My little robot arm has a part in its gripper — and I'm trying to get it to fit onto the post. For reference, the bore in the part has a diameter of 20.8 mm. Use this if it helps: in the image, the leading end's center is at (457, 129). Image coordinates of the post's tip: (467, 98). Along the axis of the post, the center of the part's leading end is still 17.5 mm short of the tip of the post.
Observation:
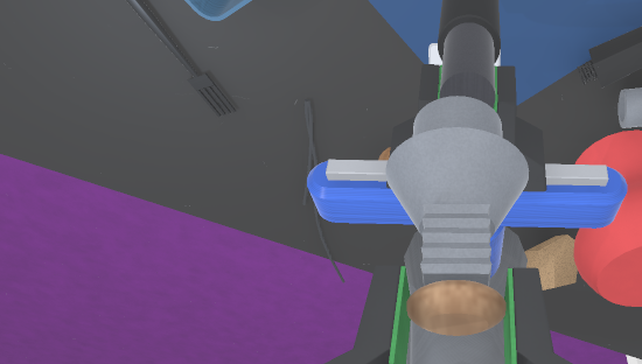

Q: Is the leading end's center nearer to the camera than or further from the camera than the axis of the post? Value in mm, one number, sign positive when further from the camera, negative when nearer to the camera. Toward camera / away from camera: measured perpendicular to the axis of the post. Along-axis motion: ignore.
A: 1
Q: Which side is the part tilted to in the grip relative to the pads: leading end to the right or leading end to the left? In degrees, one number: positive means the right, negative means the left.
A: -1
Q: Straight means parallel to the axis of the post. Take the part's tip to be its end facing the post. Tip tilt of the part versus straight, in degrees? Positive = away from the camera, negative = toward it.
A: -10°
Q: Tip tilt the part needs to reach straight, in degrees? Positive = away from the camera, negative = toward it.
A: +10°
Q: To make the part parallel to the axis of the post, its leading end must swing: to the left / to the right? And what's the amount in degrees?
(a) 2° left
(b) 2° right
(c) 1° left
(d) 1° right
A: b
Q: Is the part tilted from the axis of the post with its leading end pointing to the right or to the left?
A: left
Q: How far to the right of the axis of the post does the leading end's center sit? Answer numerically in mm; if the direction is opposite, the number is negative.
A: -3
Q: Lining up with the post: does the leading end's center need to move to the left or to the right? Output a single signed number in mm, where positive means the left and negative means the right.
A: -3
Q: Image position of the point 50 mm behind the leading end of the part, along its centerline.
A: (456, 256)
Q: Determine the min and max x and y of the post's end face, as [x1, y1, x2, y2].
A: [439, 72, 495, 121]
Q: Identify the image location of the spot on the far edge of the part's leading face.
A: (456, 158)
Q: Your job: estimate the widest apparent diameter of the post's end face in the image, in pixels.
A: 56 px
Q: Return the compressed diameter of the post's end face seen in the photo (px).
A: 49 px
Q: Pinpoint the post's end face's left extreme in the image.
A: (439, 96)
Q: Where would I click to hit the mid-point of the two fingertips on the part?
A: (457, 288)
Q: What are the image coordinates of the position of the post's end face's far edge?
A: (466, 121)
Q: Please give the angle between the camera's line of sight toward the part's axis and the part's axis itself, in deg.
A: 47°
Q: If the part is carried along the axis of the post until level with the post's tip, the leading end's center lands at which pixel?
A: (459, 100)
